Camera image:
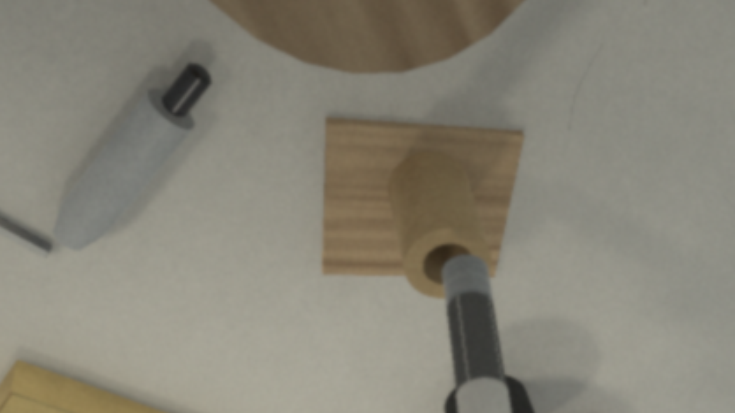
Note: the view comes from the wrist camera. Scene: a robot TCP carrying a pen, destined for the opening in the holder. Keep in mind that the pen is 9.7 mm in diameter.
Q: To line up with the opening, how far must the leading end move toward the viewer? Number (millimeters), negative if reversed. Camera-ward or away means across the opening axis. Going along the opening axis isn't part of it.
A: -6.1
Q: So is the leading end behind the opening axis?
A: no
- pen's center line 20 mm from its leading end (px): (474, 340)
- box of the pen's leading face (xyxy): [446, 254, 482, 281]
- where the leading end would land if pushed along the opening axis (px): (456, 239)
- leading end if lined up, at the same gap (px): (455, 293)
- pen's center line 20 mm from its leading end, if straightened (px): (482, 333)
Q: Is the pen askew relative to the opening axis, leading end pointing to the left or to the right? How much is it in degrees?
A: 5° right
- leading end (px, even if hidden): (464, 268)
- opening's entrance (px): (448, 264)
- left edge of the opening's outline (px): (423, 271)
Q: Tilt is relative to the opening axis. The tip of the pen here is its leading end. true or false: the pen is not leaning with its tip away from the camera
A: true
